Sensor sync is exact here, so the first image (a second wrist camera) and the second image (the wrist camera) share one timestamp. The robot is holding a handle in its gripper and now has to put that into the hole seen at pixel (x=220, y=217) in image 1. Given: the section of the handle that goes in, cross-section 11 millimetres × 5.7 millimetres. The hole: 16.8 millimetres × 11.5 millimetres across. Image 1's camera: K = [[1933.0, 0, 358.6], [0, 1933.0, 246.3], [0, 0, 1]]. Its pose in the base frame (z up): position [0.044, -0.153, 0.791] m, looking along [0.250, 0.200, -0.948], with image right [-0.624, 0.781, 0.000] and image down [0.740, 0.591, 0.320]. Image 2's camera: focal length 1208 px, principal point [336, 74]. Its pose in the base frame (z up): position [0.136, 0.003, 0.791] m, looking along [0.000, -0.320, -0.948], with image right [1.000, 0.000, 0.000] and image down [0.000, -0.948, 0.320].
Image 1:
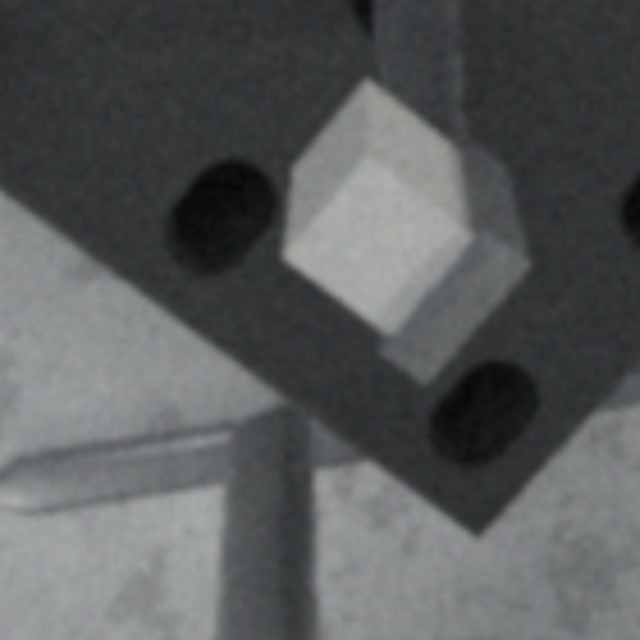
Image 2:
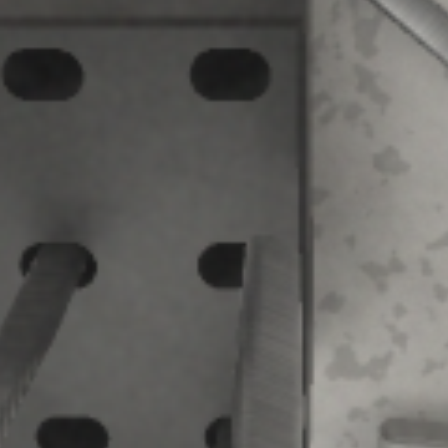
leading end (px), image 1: [270, 421]
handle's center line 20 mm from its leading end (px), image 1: [268, 507]
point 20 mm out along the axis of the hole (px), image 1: [209, 269]
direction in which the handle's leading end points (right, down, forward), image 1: [-0.03, -0.39, 0.92]
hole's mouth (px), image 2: [236, 266]
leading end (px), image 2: [273, 245]
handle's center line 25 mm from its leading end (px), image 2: [271, 301]
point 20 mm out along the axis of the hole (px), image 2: [228, 313]
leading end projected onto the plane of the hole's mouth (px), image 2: [278, 195]
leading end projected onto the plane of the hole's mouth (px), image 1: [278, 348]
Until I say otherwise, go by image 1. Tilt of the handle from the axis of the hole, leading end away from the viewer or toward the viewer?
toward
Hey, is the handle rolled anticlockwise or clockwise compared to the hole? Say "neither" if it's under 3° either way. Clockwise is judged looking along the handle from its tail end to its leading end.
clockwise
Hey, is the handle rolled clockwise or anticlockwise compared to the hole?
clockwise
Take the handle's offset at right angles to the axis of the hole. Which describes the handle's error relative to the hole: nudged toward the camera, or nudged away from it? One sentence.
It's nudged away from the camera.
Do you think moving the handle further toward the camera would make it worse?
No
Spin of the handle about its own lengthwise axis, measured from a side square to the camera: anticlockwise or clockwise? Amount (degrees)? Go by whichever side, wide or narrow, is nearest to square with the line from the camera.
27.9° anticlockwise
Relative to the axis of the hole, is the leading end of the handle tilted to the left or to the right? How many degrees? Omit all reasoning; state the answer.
2.5° left
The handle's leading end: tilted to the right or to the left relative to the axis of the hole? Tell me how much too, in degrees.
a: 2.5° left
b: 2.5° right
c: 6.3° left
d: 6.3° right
a
